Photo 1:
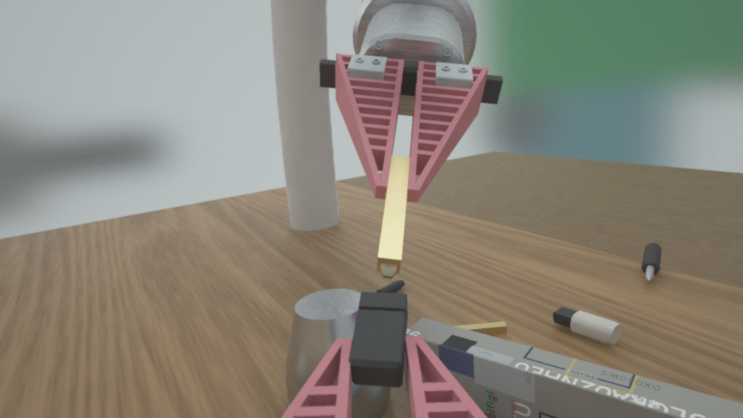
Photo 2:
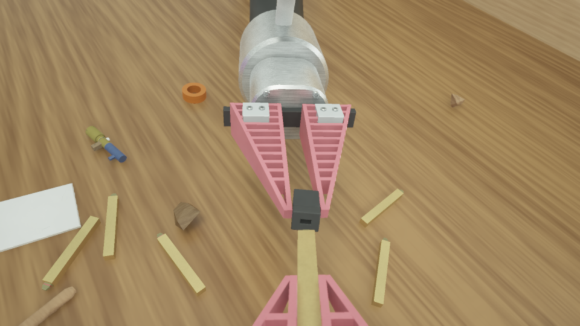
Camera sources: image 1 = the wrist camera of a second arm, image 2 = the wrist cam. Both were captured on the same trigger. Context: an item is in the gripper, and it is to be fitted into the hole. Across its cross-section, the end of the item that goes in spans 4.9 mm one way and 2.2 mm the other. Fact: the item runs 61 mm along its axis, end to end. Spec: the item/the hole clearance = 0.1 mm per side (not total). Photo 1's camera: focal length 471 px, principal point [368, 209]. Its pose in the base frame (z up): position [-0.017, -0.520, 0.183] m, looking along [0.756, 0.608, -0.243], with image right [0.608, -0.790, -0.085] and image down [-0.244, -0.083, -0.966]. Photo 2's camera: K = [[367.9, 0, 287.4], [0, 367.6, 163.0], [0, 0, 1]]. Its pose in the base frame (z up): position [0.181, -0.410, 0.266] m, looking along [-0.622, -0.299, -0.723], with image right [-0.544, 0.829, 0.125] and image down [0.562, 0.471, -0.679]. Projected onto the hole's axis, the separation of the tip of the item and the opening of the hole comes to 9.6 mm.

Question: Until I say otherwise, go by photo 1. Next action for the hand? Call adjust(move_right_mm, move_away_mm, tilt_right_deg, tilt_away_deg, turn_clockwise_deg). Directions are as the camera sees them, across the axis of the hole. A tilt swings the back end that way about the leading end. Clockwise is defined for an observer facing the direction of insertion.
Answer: adjust(0.2, 1.5, 1, 3, 7)
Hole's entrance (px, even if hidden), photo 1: [384, 304]
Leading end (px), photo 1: [387, 277]
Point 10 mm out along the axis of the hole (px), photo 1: [388, 279]
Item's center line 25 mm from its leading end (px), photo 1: [393, 222]
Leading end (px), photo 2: [306, 230]
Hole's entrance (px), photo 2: [305, 222]
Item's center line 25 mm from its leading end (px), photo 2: [307, 265]
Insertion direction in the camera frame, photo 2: [0.04, -0.40, 0.91]
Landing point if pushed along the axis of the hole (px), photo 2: [306, 219]
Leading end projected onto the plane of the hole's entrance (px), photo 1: [384, 300]
